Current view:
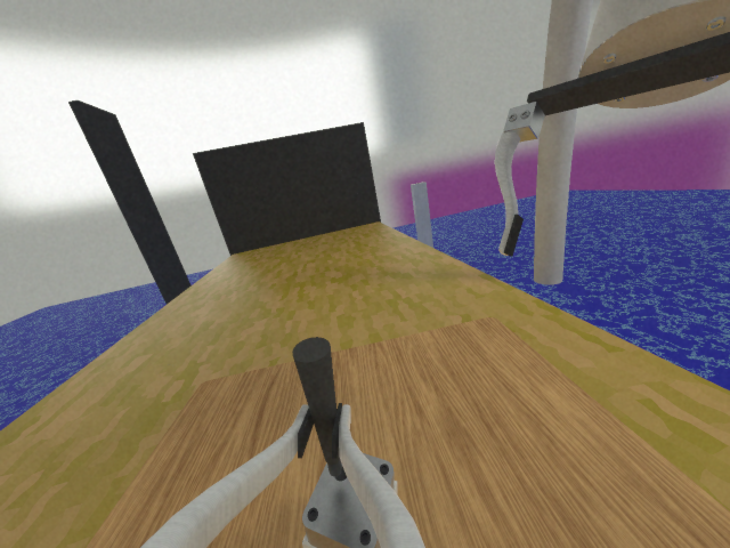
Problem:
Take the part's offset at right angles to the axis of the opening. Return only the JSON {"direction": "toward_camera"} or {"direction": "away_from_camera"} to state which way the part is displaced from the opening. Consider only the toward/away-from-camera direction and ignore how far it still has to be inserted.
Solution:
{"direction": "toward_camera"}
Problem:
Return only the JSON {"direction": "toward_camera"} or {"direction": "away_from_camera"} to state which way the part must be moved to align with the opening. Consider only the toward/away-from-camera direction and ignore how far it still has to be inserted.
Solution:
{"direction": "away_from_camera"}
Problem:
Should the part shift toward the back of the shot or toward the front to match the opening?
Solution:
Toward the back
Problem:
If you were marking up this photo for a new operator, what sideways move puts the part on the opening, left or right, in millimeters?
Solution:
Right, 2.8 mm
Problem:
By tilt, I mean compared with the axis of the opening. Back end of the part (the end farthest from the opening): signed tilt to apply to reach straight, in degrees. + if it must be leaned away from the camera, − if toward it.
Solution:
2°
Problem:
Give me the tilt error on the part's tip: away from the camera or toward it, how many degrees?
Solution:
Away from the camera, 2°
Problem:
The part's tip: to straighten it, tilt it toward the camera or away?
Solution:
Toward, by 2°.
